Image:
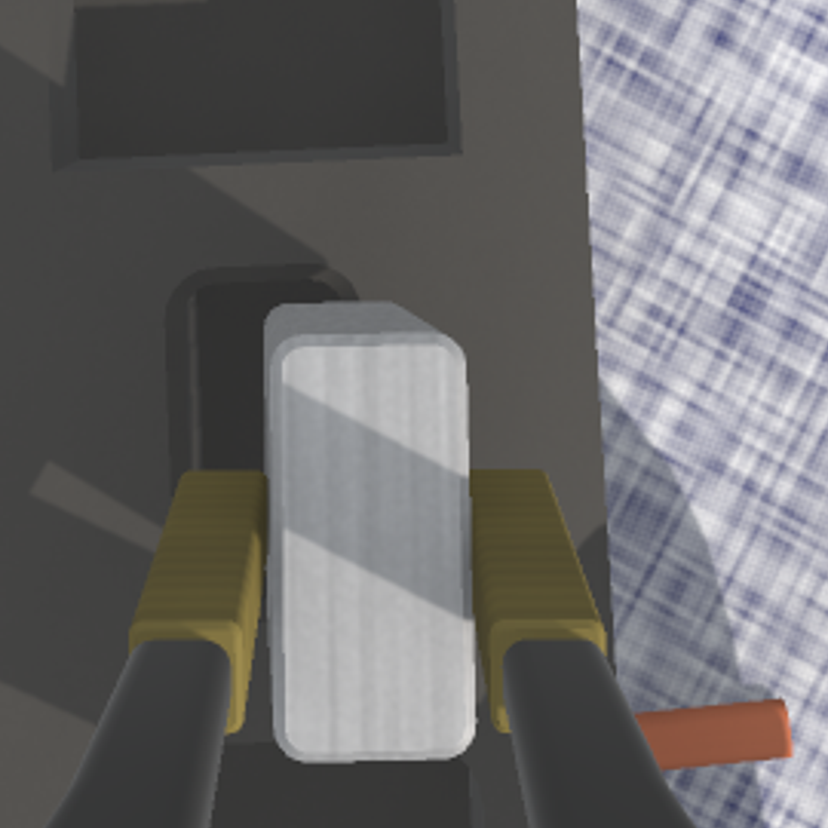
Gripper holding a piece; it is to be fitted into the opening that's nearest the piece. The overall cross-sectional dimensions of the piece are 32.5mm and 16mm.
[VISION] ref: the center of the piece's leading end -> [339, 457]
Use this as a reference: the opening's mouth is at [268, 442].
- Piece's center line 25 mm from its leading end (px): [351, 490]
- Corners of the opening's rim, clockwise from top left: [181, 287], [342, 280], [357, 599], [193, 607]
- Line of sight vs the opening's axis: 11°
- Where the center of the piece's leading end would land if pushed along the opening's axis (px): [338, 443]
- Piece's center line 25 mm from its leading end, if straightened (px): [342, 514]
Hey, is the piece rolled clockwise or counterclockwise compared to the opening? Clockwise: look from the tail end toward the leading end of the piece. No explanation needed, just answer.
Clockwise
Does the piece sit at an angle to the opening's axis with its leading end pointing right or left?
Left
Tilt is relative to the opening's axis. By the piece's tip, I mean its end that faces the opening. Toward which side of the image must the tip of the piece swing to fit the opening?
Right
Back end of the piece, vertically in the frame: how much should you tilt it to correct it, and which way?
5°, down
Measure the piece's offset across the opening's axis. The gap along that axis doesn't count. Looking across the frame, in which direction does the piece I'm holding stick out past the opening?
To the right.
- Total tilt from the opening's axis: 5°
